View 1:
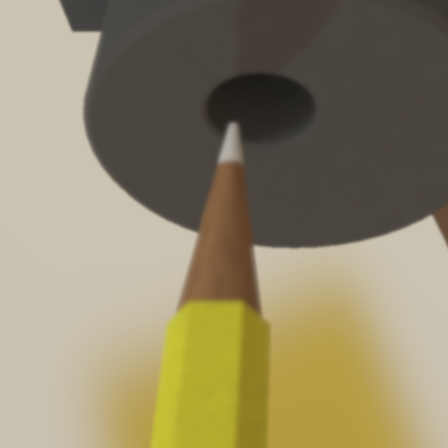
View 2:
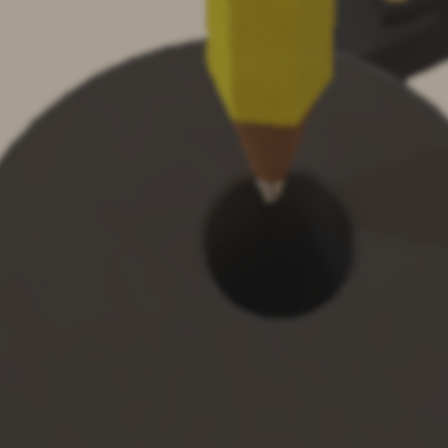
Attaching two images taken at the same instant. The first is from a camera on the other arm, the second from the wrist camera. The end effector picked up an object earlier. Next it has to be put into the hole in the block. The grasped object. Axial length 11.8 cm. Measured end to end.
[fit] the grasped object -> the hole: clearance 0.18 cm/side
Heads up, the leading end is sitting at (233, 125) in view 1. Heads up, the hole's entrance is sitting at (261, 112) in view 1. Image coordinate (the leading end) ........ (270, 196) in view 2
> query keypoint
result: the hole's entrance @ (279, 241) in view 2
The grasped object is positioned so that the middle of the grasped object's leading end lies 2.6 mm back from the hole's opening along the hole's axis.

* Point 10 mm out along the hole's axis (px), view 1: (258, 178)
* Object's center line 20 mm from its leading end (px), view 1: (222, 273)
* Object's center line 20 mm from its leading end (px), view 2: (270, 101)
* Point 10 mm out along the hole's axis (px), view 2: (279, 198)
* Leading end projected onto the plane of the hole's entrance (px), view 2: (271, 207)
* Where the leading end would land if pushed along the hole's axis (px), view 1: (234, 109)
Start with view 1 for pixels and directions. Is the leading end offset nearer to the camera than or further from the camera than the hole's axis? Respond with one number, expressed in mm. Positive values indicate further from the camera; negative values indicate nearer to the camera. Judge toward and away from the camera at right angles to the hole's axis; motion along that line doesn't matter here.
-0.4
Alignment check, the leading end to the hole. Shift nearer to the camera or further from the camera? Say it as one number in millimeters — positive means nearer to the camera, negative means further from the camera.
-0.4
